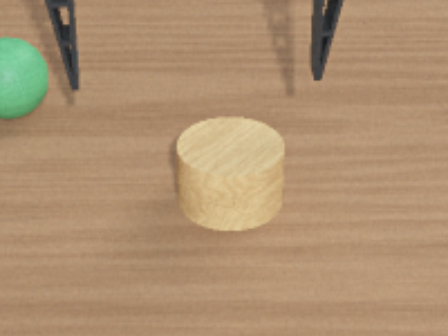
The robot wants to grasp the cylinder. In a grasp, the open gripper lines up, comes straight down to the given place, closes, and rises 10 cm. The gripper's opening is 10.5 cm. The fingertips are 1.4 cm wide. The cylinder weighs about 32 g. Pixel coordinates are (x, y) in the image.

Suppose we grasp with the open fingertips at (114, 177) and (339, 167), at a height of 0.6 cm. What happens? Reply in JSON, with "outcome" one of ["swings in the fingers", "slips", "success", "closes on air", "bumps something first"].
{"outcome": "success"}
